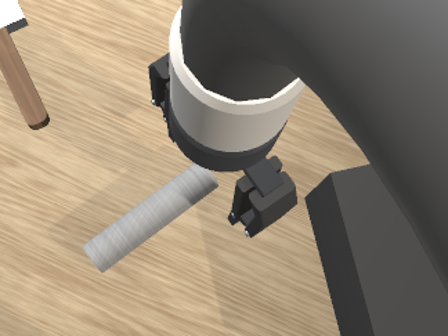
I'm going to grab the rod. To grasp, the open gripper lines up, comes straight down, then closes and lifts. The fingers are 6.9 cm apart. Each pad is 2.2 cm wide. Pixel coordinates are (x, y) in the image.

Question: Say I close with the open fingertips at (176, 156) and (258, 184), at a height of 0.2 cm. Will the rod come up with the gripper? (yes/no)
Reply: no
